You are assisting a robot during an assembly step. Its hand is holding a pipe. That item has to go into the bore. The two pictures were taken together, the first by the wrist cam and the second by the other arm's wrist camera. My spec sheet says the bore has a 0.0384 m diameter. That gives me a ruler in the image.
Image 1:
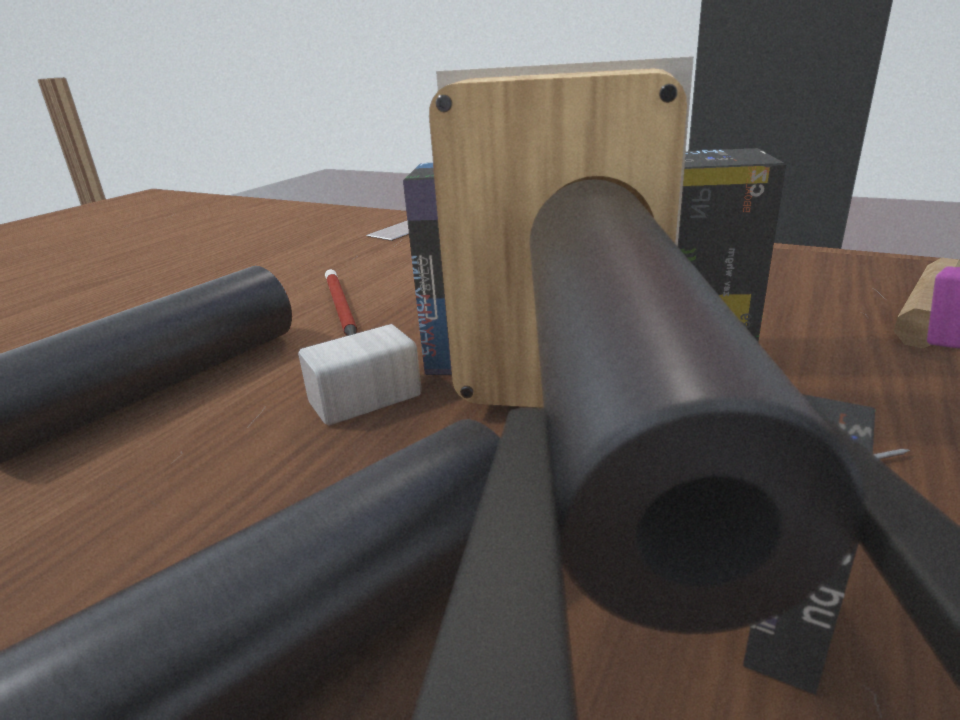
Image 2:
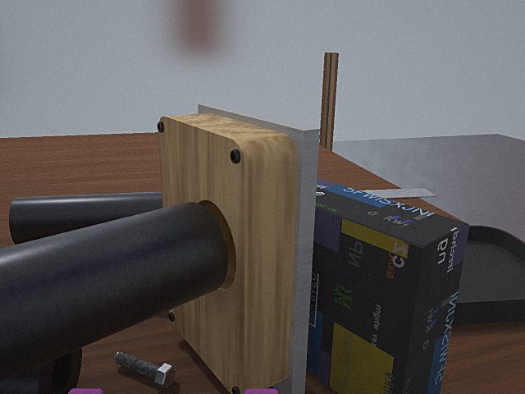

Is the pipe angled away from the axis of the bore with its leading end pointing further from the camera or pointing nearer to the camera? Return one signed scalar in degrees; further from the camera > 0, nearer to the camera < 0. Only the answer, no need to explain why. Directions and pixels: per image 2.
9
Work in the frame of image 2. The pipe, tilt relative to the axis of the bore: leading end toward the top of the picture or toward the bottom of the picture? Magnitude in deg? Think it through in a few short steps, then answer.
Leading end at [198, 246]
50 mm back along its center line: [78, 287]
If it were straight, that would be at [70, 279]
The difference has a component of 8.8 px toward the bottom of the picture
At about 2.9 px/mm, that's 8.8 / 2.9 = 3.0 mm
Its rear end leans asin(3.0 / 50) = 3° that way, so its leading end points toward the top of the picture
Final answer: up, 3°
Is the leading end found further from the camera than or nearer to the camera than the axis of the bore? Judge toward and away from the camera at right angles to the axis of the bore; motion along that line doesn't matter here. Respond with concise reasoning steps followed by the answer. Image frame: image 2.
Image 2: leading end at [198, 246], bore at [212, 245]
Image 1: leading end at [589, 241], bore at [594, 236]
Let g be the gap along the axis, d the offset away from image 2's camera, and s the offset downward in image 2
s ≈ -0.7 mm
In image 2 it looks 5.7 mm out along the axis: 0.9 g + 0.43 d = 5.7
In image 1 it looks -1.4 mm across the axis (right is positive): -0.82 d + 0.58 s = -1.4
Solving: g = 5.8 mm, d = 1.2 mm
Final answer: further
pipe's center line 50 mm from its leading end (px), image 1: [612, 296]
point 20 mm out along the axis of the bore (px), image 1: [591, 255]
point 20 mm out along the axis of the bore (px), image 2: [167, 256]
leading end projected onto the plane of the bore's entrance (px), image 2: [210, 243]
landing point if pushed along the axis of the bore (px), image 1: [590, 235]
